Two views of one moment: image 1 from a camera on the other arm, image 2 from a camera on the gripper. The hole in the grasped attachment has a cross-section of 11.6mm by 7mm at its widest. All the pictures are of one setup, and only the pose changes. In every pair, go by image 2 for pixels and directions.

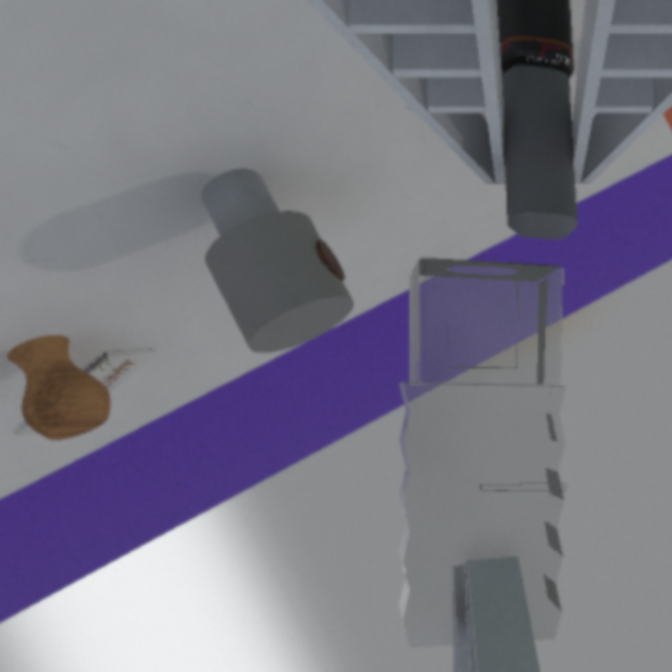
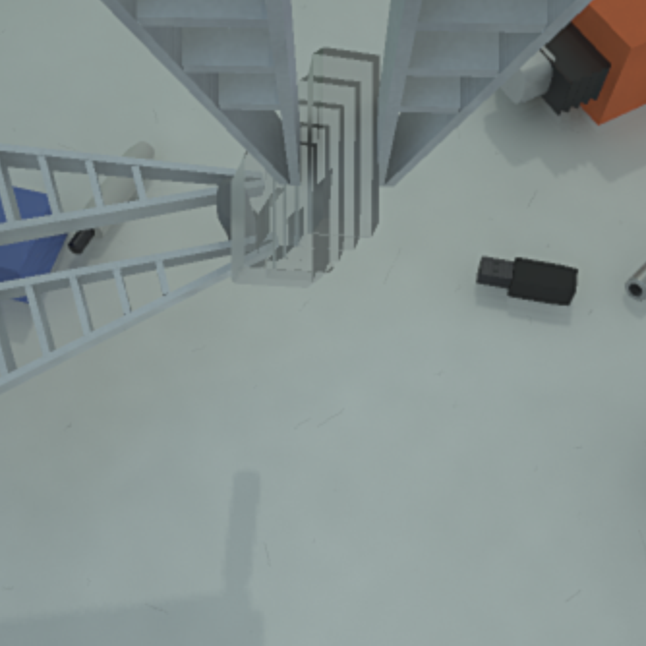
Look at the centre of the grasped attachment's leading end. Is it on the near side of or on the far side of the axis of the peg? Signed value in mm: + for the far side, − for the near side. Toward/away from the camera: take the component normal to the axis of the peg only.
-10
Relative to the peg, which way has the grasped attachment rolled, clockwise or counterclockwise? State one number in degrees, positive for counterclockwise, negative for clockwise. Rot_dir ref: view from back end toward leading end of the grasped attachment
0.0
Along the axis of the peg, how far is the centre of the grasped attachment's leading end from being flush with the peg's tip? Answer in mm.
2 mm

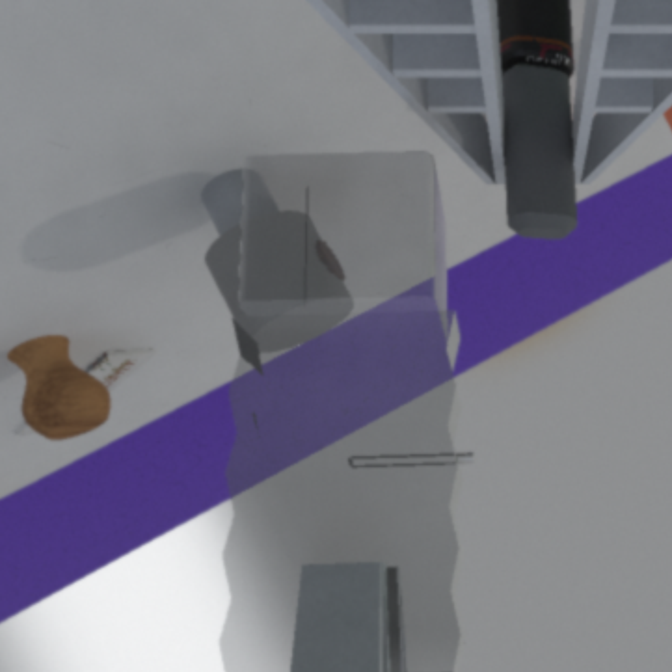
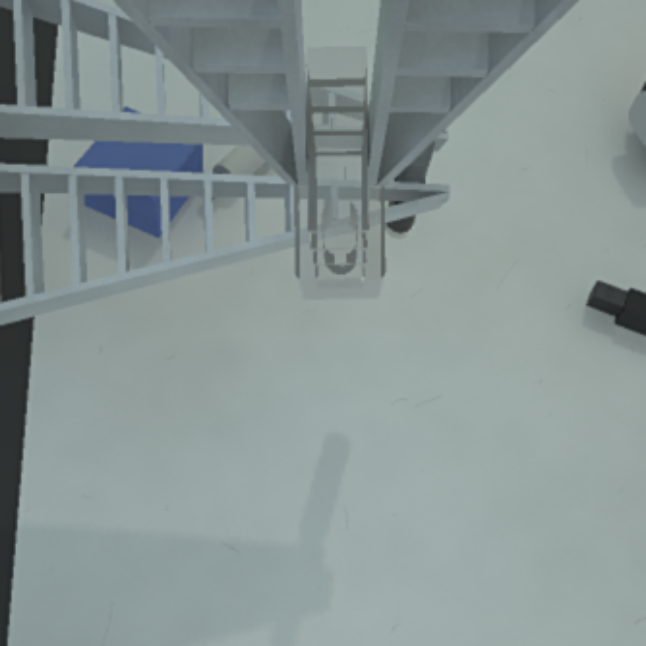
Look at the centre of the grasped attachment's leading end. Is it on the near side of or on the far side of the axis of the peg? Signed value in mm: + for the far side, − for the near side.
-28
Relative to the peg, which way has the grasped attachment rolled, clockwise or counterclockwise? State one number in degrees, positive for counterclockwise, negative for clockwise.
12.3
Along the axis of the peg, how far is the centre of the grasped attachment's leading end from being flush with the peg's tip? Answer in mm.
3 mm

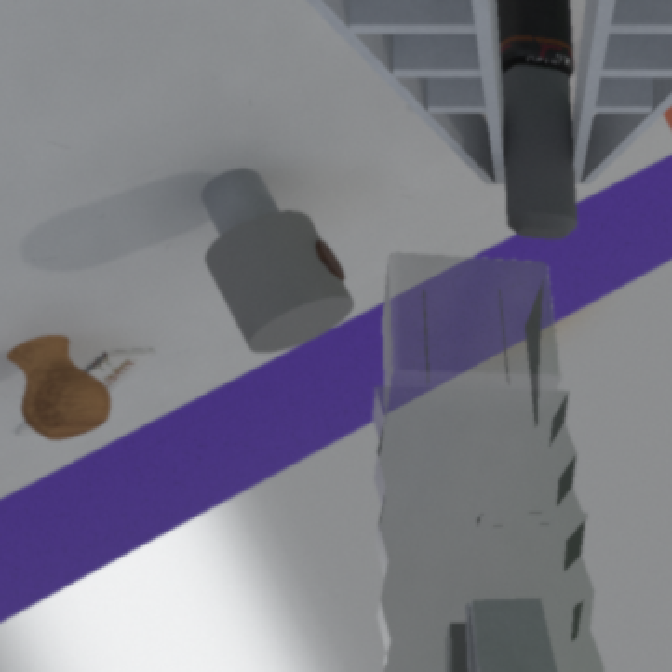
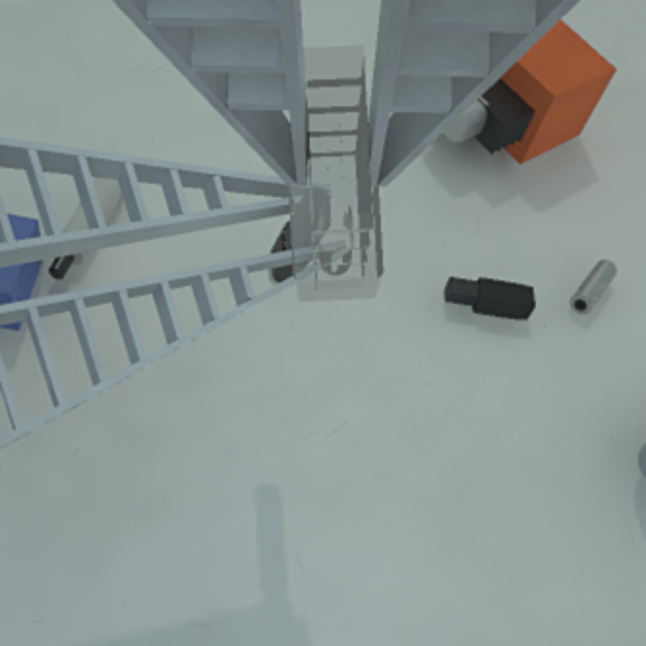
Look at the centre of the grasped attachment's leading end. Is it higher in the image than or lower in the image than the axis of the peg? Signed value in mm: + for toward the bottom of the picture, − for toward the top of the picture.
13
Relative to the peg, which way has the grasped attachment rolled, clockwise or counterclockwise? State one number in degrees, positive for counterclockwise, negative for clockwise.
-0.4
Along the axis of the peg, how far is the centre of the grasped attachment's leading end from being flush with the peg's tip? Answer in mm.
10 mm

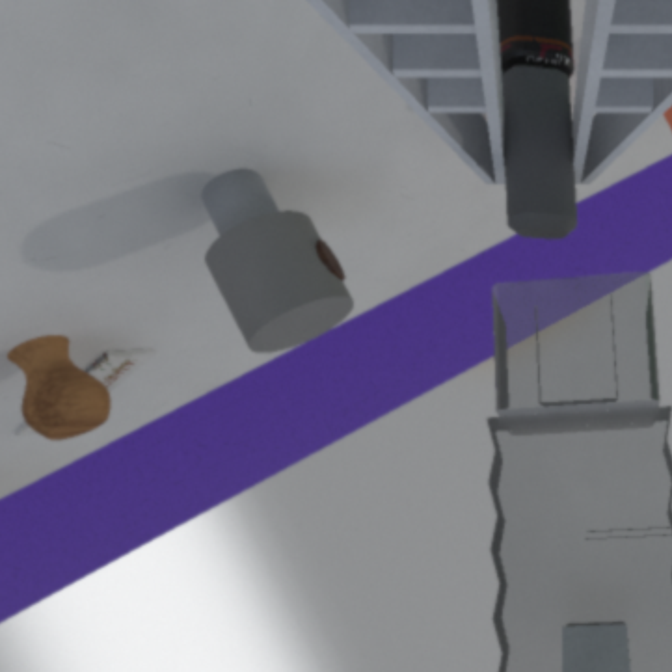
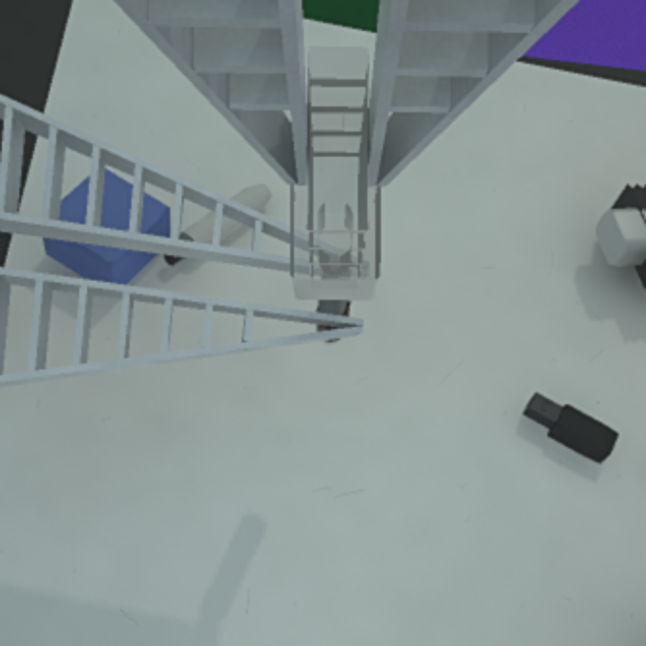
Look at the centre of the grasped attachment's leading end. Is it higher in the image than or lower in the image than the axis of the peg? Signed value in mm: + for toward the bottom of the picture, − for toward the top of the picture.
-4
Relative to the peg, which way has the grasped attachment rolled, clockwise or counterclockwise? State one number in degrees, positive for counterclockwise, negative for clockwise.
19.0
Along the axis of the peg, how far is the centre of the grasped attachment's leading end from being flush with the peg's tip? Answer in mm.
11 mm
